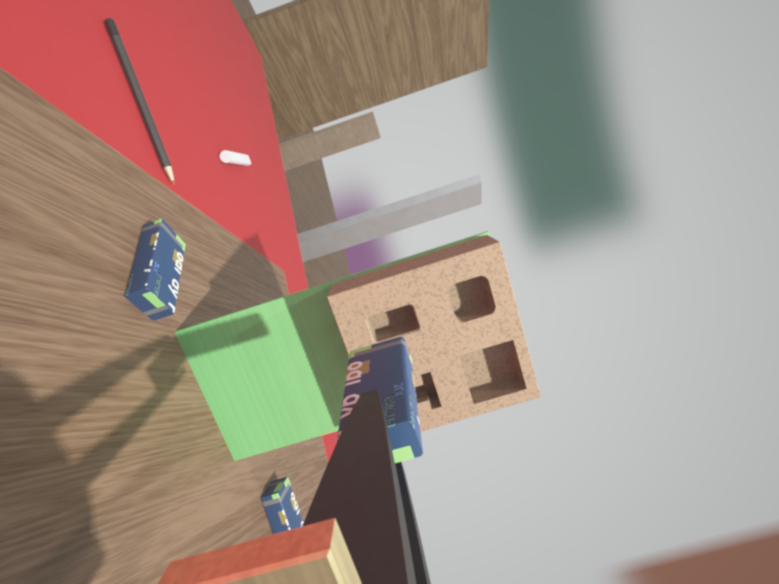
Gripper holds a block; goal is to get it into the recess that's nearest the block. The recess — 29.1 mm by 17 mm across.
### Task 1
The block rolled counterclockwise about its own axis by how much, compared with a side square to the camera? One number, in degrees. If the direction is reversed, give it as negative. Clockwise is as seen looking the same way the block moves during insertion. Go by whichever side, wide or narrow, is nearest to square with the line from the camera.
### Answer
18

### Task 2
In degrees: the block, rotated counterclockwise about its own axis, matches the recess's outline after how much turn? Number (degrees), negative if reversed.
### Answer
1

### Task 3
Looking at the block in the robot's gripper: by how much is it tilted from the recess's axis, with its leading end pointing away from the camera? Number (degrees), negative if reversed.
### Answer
-7

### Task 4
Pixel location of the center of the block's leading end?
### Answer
(380, 357)

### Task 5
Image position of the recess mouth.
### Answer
(392, 323)

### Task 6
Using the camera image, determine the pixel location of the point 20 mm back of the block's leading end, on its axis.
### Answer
(380, 379)

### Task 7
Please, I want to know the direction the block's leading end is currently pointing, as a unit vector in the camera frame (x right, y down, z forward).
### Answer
[-0.01, -0.35, 0.94]

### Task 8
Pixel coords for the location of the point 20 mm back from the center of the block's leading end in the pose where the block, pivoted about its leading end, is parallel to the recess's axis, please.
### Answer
(379, 374)

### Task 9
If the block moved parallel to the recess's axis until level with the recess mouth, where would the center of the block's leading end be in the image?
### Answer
(382, 322)
